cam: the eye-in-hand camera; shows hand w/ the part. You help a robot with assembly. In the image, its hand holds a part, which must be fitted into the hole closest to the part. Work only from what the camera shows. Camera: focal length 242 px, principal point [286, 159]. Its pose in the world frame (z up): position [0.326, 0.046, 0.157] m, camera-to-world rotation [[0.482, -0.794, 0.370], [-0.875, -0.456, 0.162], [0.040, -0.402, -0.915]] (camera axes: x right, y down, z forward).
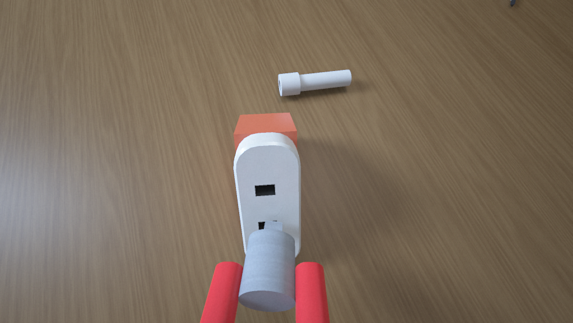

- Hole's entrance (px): [267, 226]
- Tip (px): [273, 224]
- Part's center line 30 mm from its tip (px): [268, 283]
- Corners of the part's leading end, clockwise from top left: [266, 220], [282, 222], [280, 228], [264, 226]
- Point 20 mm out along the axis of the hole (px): [268, 256]
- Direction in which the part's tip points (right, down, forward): [0.02, -0.56, 0.83]
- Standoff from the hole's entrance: 2.1 mm
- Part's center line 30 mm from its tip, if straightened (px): [276, 276]
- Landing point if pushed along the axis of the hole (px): [273, 221]

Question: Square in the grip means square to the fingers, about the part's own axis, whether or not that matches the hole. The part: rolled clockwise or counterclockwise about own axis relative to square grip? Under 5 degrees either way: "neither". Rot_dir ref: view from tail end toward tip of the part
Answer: Clockwise

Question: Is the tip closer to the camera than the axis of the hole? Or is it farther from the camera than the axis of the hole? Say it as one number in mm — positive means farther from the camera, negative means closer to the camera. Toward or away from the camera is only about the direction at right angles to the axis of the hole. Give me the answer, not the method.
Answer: -2.5

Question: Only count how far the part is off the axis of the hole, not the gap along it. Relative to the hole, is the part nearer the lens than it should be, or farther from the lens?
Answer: Nearer

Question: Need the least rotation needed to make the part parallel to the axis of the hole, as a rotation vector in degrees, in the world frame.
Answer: [-1, 10, 5]

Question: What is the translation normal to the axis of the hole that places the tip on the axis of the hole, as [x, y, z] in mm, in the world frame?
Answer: [-2.9, 1.5, -1.8]

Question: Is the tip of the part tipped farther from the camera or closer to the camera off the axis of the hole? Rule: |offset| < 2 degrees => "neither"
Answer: Closer

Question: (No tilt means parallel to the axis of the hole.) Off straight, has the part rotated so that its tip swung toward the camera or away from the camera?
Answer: Toward the camera

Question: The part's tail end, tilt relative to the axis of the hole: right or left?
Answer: Left

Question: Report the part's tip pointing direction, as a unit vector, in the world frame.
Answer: [0.76, 0.37, -0.54]

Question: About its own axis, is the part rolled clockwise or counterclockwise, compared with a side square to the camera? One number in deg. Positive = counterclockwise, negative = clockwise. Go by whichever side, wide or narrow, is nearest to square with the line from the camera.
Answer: -5

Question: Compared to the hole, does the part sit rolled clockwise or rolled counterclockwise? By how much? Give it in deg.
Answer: Clockwise, 11 degrees

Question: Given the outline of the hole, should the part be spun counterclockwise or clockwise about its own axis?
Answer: Counterclockwise
